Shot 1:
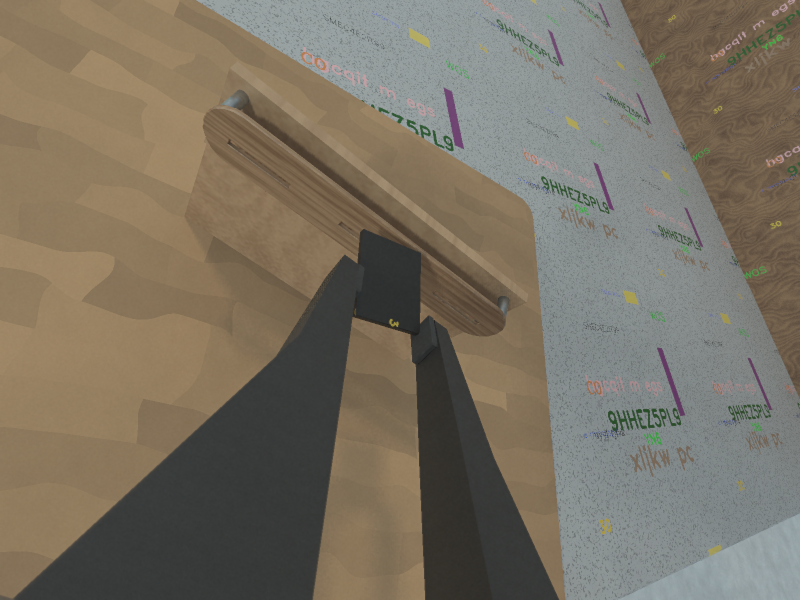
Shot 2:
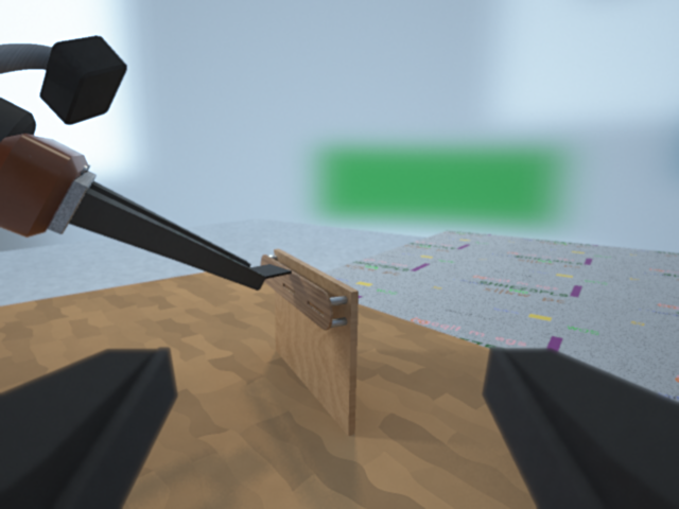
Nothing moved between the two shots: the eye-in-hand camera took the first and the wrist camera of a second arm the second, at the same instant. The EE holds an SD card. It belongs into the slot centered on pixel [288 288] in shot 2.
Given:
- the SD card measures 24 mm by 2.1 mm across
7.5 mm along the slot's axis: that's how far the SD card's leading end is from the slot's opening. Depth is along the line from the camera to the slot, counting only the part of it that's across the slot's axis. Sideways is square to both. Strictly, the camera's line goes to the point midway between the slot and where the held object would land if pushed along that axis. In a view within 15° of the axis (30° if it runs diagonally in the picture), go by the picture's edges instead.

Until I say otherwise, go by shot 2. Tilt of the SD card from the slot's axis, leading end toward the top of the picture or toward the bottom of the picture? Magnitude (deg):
5 degrees up
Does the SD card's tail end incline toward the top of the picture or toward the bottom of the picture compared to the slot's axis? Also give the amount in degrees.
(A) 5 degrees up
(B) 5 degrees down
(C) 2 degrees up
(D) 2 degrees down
B
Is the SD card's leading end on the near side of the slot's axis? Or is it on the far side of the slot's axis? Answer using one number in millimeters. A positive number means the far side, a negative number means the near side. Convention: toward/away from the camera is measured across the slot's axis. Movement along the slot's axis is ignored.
-9.0
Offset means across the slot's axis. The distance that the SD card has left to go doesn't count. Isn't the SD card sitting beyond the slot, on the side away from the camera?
No
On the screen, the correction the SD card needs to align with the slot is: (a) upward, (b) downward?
(b) downward
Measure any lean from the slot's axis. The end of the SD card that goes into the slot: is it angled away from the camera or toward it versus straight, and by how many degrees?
Away from the camera, 18°
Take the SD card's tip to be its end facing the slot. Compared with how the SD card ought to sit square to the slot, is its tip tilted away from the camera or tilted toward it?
Away from the camera
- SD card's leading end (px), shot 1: (391, 242)
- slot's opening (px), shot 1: (365, 242)
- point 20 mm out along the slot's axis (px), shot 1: (346, 280)
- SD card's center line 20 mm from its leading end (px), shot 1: (389, 292)
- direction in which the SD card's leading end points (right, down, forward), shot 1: [0.03, -0.89, 0.46]
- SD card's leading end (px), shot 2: (280, 268)
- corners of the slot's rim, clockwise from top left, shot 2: (282, 282), (294, 291), (294, 295), (282, 286)
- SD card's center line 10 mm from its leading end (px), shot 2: (269, 271)
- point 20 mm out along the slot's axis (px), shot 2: (261, 292)
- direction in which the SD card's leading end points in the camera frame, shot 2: [0.69, -0.13, 0.71]
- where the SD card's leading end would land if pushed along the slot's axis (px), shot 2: (290, 267)
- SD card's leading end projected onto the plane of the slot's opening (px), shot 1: (398, 228)
